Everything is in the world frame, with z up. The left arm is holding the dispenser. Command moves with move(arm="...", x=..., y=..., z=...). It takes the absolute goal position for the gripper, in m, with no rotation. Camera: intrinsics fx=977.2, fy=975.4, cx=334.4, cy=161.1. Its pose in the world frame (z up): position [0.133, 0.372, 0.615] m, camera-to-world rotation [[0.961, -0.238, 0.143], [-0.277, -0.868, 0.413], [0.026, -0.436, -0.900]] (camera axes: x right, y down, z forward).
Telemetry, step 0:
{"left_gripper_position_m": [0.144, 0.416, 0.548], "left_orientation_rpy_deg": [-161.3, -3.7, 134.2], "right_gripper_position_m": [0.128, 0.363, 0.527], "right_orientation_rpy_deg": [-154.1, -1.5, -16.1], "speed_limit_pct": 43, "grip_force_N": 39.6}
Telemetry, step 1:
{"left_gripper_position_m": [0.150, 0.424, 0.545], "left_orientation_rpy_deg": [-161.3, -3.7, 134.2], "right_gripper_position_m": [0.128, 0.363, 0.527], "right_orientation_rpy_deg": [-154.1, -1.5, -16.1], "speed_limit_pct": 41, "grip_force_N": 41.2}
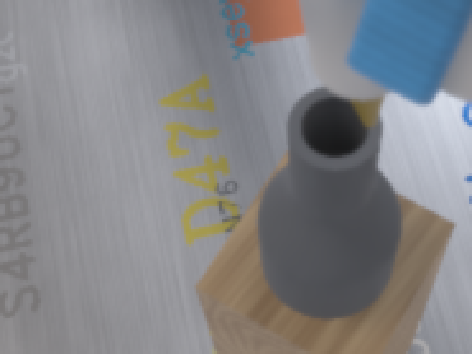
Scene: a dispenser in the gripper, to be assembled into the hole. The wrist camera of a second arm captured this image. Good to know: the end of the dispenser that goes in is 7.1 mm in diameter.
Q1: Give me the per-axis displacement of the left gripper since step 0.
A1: [0.006, 0.008, -0.003]

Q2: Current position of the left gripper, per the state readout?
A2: [0.150, 0.424, 0.545]

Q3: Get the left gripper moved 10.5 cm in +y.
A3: move(arm="left", x=0.150, y=0.529, z=0.545)

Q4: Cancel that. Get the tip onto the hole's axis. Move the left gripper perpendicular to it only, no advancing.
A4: move(arm="left", x=0.148, y=0.431, z=0.545)
